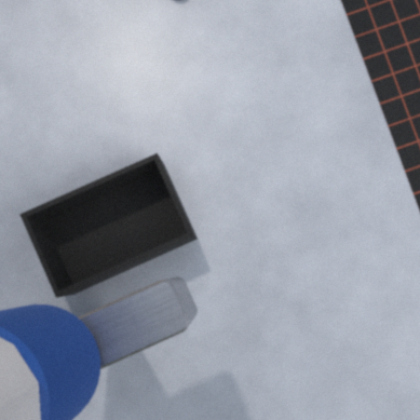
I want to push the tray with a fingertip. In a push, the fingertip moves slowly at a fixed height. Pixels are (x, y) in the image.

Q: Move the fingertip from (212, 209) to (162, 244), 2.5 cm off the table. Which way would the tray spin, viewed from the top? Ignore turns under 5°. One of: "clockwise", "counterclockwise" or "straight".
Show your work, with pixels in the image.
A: In the image, it goes mostly left.
The center of mass is at (114, 227).
The push's line passes below the center of mass.
Pushing left, below the center of mass, turns it clockwise.
Answer: clockwise
